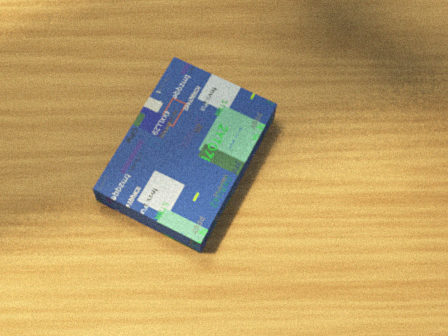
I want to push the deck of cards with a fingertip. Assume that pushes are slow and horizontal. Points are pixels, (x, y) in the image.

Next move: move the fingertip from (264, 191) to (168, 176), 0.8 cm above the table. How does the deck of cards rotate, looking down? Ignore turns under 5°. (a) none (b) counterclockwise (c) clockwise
c
